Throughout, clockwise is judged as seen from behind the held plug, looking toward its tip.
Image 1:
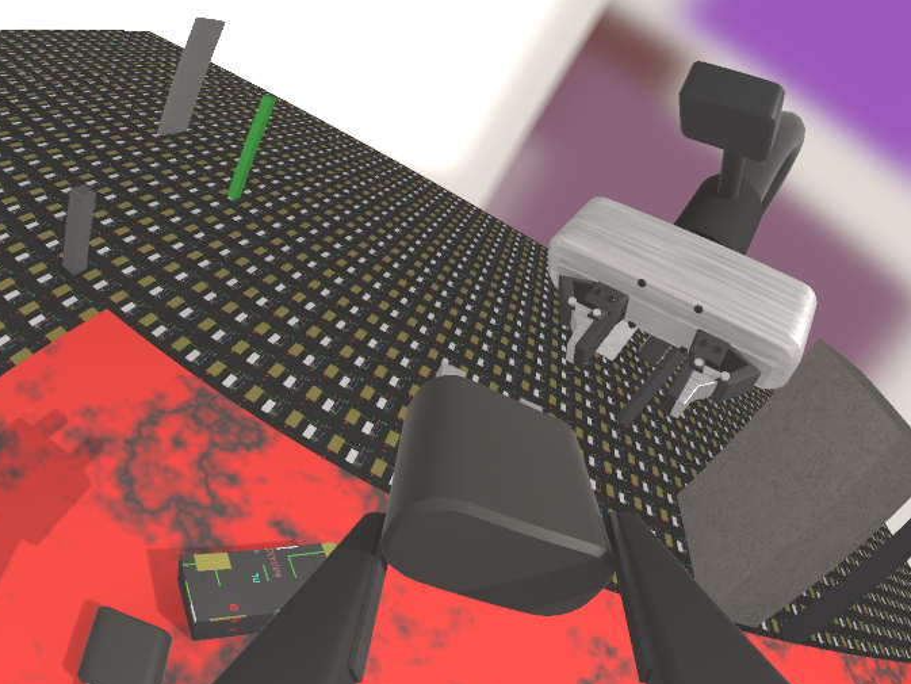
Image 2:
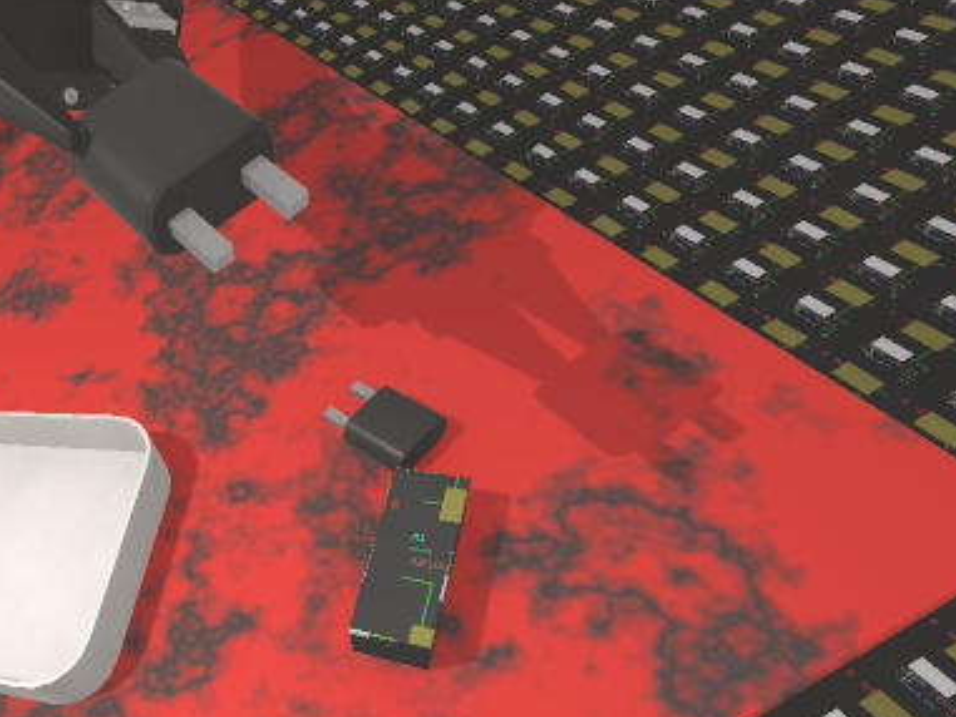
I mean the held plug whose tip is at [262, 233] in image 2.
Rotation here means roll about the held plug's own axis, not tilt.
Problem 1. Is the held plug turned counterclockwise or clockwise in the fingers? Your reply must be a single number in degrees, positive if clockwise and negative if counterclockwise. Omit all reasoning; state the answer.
29.4

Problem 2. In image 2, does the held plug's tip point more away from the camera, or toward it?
Toward

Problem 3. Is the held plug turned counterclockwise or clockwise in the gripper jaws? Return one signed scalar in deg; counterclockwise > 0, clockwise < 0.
-29.4
